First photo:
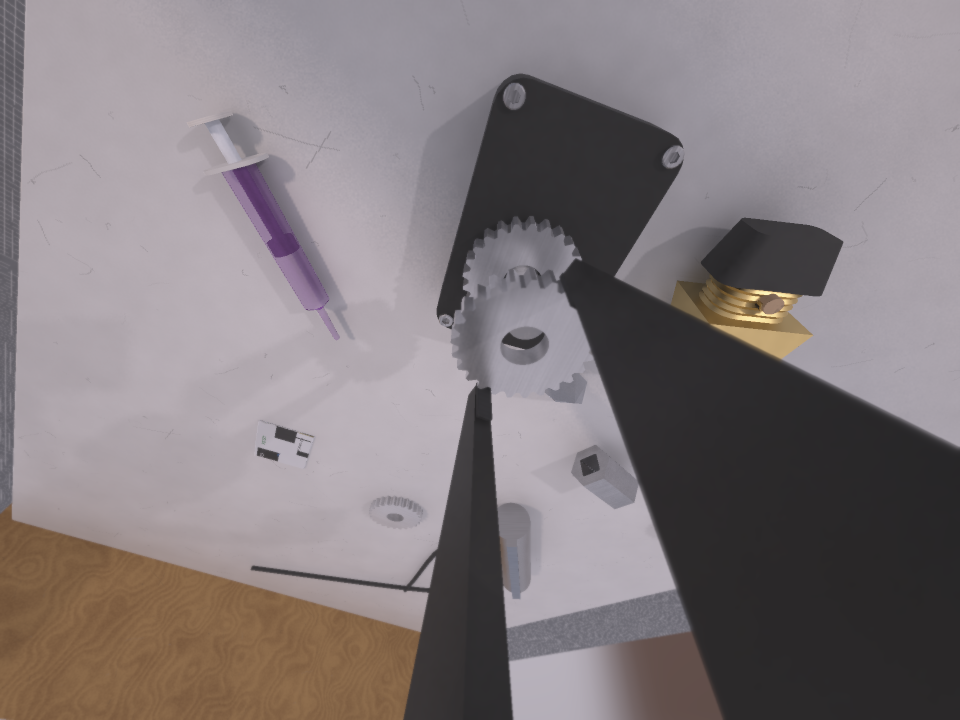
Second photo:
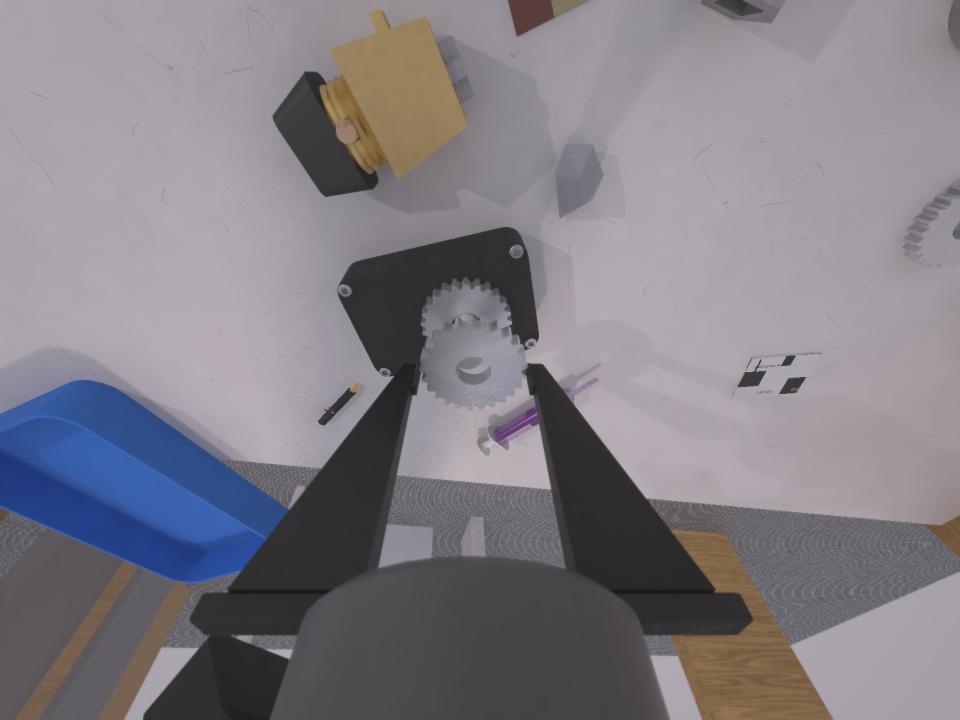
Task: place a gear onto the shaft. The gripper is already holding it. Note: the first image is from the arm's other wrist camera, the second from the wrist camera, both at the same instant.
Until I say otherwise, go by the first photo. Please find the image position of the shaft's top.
(526, 324)

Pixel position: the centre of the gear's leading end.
(522, 332)

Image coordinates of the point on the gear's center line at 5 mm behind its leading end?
(523, 341)

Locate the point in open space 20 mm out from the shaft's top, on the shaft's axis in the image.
(530, 364)

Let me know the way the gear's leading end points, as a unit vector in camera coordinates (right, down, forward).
[0.00, -0.64, 0.77]

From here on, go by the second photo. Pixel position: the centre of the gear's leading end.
(473, 360)

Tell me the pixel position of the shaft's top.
(467, 358)

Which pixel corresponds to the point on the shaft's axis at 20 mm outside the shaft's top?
(469, 388)

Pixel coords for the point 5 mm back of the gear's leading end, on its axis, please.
(473, 367)

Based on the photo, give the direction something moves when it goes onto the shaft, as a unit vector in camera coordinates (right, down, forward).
[-0.04, -0.61, 0.79]

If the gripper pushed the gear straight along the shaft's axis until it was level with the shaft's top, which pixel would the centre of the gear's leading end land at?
(473, 358)

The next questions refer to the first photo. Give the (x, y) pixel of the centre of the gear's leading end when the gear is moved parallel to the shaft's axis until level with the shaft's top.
(521, 329)

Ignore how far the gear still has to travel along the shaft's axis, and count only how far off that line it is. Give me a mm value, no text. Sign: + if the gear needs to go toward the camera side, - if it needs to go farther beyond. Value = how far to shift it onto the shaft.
2

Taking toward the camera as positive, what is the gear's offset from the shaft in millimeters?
-2 mm

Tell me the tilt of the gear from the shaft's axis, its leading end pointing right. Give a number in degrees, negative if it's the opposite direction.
-3

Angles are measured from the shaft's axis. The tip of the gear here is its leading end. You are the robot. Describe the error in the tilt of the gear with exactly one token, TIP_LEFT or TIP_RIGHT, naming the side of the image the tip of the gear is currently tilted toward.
TIP_LEFT

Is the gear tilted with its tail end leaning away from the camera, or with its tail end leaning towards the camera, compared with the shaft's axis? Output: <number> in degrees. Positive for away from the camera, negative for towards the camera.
0

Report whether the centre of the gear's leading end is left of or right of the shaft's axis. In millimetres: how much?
left, 2 mm

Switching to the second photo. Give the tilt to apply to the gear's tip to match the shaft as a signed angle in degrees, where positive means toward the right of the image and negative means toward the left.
-2°
